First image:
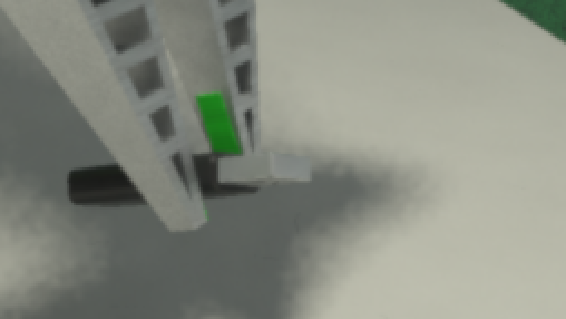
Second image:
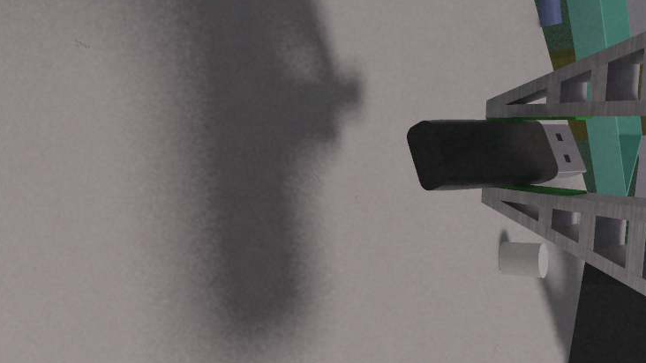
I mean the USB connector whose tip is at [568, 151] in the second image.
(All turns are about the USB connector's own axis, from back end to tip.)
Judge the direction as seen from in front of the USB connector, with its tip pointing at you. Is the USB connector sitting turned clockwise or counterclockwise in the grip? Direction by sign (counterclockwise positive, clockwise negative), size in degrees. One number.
-25
